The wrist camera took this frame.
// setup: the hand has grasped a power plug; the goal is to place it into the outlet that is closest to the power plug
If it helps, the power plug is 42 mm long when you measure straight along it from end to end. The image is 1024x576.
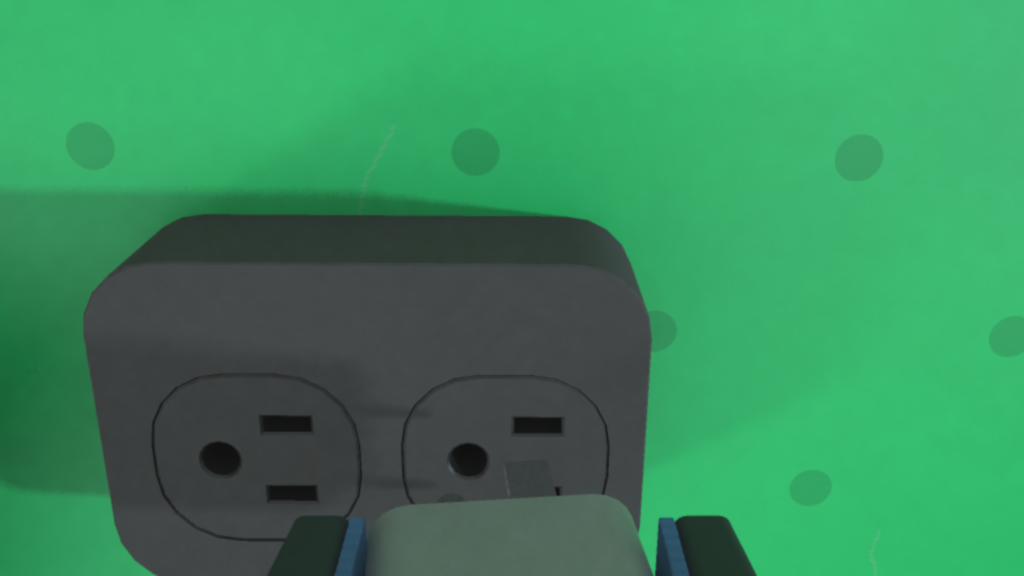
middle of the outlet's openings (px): (505, 461)
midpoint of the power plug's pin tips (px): (490, 502)
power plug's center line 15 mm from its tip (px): (500, 568)
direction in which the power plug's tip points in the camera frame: [-0.10, -0.37, 0.92]
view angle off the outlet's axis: 31 degrees
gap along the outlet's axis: 12.5 mm
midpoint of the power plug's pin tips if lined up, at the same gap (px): (504, 506)
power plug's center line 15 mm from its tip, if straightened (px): (488, 566)
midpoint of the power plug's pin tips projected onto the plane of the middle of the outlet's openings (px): (492, 458)

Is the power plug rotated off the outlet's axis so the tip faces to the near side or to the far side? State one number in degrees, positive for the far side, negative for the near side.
-1

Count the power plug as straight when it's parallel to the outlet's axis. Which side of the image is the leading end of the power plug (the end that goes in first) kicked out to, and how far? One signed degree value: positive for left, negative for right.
6°

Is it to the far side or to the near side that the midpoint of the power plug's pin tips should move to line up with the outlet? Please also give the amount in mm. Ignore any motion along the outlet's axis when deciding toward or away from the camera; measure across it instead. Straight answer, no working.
far side, 0.6 mm
